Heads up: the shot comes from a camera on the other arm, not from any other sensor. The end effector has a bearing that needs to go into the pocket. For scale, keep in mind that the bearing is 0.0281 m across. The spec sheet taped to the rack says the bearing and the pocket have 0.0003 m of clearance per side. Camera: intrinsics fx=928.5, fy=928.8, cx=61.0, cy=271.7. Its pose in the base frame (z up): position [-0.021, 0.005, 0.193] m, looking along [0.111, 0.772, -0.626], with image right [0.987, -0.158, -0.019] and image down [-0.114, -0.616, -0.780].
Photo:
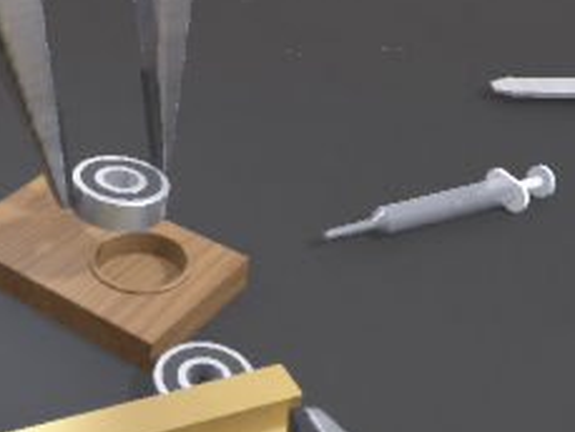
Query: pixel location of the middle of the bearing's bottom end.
[117, 206]

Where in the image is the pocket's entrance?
[141, 258]

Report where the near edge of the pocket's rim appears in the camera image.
[140, 287]

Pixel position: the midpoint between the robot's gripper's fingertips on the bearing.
[114, 187]

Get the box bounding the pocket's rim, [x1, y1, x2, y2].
[95, 231, 187, 287]

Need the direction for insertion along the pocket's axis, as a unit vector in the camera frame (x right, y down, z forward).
[0.02, 0.78, 0.63]

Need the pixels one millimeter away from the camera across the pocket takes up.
2.0

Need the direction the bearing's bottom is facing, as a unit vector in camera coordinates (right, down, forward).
[-0.09, 0.81, 0.57]

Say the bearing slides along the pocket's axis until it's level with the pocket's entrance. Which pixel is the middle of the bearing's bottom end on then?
[115, 268]

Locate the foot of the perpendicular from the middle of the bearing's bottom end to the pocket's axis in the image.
[143, 196]

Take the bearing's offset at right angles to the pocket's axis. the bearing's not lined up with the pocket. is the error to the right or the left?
to the left

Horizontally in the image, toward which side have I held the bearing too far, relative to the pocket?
The left.

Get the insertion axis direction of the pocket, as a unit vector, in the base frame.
[0.00, 0.00, -1.00]

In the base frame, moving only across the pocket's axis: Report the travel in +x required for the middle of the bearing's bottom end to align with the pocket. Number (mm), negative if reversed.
9.0

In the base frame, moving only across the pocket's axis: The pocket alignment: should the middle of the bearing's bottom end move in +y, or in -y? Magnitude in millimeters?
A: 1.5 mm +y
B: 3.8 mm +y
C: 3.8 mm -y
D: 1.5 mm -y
B

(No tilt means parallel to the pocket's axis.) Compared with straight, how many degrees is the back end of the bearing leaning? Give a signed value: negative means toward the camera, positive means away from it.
+4°

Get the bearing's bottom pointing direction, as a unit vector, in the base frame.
[-0.12, -0.04, -0.99]

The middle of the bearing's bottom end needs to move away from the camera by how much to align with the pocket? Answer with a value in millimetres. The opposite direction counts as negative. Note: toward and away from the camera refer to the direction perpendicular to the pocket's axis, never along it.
5.8

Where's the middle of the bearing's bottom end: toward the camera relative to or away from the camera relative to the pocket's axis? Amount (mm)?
toward, 5.8 mm

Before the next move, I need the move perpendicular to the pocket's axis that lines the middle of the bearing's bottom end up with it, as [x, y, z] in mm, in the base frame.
[9.0, 3.8, 0.0]

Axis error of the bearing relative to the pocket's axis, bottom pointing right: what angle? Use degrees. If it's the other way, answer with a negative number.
-6

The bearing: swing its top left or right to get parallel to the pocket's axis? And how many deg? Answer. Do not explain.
left, 6°
